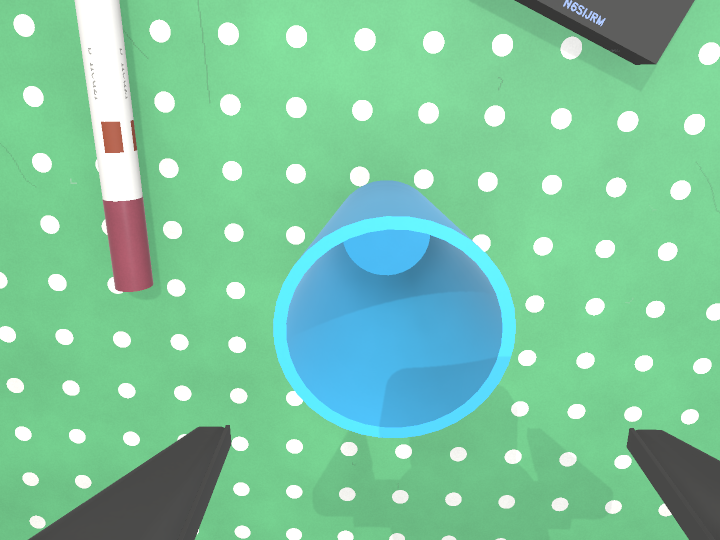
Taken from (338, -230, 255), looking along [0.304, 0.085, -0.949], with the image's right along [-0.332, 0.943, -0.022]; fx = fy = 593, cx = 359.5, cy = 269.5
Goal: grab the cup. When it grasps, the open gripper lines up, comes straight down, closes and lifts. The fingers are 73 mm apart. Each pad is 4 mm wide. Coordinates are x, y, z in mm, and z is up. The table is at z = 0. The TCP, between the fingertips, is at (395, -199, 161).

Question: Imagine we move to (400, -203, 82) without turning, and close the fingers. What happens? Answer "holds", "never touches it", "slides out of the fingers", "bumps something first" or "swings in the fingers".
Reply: holds
